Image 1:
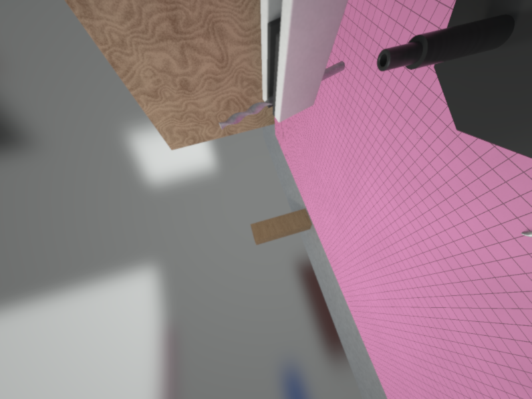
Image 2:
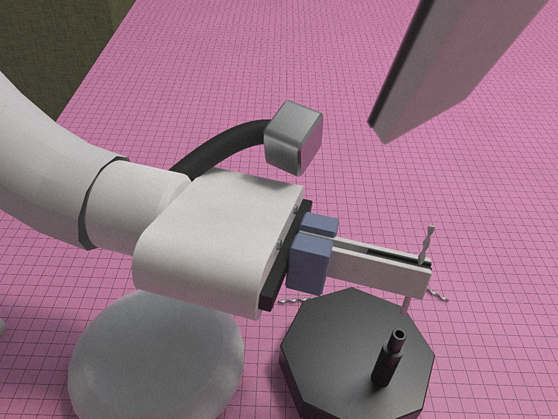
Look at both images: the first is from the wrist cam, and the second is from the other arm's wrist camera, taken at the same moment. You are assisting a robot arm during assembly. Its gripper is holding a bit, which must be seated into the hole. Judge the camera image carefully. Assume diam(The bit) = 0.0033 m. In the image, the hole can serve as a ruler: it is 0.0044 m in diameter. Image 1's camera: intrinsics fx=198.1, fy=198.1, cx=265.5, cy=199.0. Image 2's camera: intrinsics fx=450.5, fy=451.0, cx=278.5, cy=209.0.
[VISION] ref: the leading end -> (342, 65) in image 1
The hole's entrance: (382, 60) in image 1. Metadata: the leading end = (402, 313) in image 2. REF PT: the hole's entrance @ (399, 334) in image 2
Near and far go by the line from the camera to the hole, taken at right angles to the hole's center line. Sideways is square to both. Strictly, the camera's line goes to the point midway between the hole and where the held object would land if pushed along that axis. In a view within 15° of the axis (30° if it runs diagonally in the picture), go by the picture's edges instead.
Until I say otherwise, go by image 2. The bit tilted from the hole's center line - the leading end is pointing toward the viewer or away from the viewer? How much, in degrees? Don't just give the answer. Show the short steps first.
If it were straight, the bit would be seen about 37° from end-on
It's seen about 51° from end-on
Its tail end leans 51 - 37 = 14° away from the viewer, so its leading end points toward the viewer
Answer: Toward, 14°
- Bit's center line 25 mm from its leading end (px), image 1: (287, 92)
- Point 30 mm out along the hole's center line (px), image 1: (312, 77)
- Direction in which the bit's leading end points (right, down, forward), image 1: [0.86, -0.49, 0.12]
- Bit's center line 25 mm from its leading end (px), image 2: (415, 275)
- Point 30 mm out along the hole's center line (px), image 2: (413, 301)
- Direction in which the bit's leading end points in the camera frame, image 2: [-0.11, 0.86, 0.51]
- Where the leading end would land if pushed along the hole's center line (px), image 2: (394, 332)
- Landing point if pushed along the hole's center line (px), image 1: (386, 54)
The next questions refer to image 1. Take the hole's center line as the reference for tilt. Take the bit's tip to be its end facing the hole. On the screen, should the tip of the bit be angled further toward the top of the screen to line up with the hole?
No
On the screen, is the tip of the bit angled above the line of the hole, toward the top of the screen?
Yes
